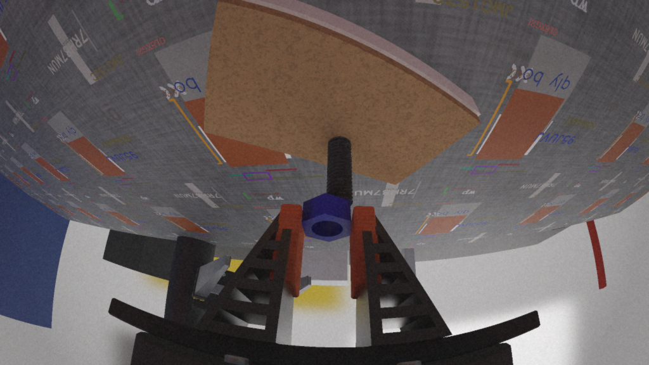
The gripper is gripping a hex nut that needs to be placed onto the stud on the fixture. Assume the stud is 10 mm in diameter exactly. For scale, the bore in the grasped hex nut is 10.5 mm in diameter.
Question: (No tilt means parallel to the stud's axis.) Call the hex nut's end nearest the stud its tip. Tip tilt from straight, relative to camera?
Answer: 13° away from the camera.

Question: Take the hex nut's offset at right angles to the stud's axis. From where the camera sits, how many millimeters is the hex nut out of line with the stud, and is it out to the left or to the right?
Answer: 4.2 mm, to the left

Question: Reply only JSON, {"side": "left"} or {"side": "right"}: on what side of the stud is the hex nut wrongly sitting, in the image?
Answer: {"side": "left"}

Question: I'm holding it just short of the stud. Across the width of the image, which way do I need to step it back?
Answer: To the right.
